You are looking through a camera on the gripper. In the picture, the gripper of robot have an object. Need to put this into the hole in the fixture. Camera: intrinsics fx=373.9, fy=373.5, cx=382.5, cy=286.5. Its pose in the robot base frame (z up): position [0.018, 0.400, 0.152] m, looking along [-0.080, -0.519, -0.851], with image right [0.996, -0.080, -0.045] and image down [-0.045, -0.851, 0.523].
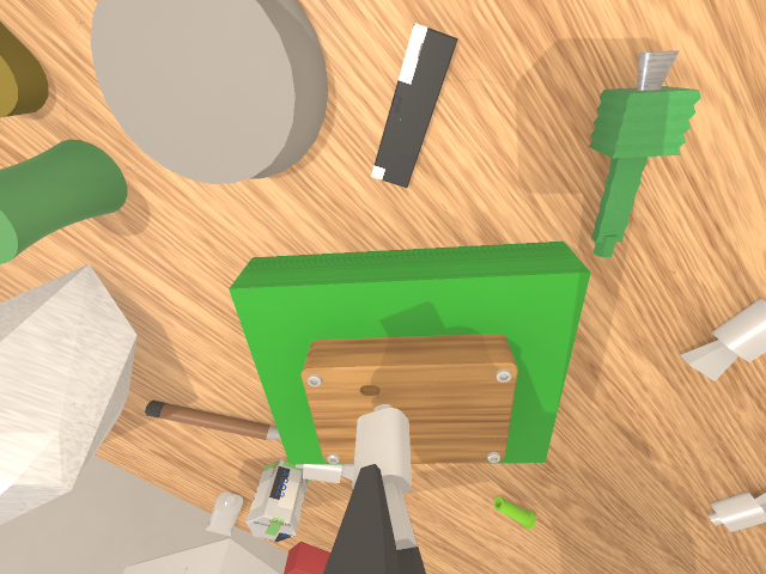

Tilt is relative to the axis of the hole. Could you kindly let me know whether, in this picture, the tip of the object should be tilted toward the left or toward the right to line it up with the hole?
The tip should be tilted toward the right.

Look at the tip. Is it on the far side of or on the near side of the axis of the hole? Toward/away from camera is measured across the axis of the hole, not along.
Far side

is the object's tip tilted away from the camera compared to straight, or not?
no

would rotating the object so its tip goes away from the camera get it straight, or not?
yes

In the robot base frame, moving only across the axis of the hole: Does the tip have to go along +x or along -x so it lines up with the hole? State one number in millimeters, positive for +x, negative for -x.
-5.6

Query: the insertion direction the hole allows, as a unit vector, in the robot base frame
[0.00, 0.00, -1.00]

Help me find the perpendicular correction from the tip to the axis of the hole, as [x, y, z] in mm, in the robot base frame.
[-5.6, 1.9, 0.0]

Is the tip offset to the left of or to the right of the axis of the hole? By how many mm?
5.8 mm right

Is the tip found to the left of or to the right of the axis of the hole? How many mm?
5.8 mm right

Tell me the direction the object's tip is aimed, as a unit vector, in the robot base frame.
[-0.02, 0.11, -0.99]

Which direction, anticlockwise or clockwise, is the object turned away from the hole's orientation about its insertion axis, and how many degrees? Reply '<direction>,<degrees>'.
anticlockwise,23

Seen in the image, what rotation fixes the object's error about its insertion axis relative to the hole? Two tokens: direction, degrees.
clockwise 23
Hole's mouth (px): [370, 390]
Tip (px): [383, 408]
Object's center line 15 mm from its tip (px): [382, 445]
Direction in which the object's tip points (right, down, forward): [0.02, -0.61, 0.79]
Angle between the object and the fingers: 7 degrees
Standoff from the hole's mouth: 7.6 mm
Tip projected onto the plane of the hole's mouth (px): [384, 393]
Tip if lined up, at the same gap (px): [368, 405]
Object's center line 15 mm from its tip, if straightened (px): [381, 442]
